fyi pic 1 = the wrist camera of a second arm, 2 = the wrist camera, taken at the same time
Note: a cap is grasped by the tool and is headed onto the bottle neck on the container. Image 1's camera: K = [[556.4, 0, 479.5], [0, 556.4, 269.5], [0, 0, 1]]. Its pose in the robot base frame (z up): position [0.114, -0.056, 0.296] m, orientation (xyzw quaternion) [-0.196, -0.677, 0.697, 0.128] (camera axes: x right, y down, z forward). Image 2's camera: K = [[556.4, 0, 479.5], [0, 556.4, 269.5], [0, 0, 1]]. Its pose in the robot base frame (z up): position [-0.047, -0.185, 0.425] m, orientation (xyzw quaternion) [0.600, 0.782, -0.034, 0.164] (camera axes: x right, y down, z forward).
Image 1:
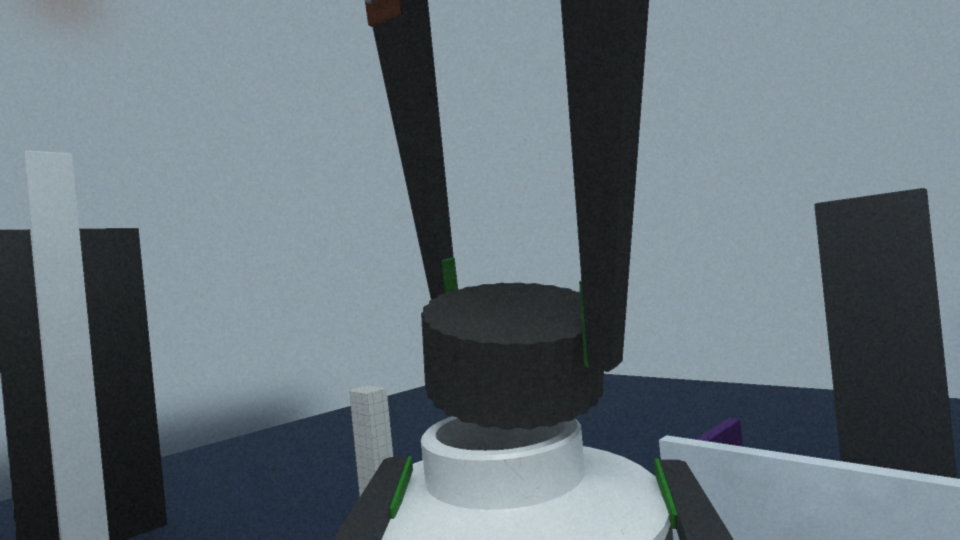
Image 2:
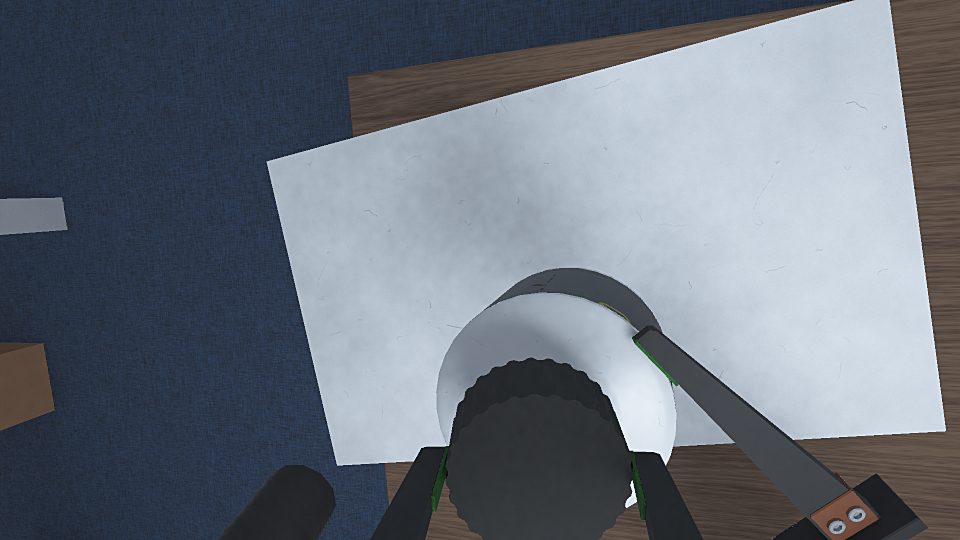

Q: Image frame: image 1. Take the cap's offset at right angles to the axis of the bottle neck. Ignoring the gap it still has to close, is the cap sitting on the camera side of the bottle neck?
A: No
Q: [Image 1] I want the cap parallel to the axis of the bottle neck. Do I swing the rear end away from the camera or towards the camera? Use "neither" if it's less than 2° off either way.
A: Away
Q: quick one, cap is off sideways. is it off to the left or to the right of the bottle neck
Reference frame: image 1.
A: to the right
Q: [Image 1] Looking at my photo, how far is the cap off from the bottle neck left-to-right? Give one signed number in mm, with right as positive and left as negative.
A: +4.9 mm
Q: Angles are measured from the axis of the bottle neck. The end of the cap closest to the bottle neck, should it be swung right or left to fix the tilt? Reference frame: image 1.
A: It should be swung right.
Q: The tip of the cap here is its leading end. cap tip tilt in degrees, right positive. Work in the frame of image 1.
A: -4
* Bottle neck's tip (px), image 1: (500, 427)
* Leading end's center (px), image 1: (513, 382)
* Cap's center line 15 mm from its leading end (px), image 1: (513, 334)
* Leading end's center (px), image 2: (534, 433)
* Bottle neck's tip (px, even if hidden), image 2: (539, 435)
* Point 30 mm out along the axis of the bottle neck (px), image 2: (521, 482)
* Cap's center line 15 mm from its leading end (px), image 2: (537, 462)
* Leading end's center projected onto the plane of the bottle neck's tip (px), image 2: (541, 418)
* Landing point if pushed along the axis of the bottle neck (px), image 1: (517, 422)
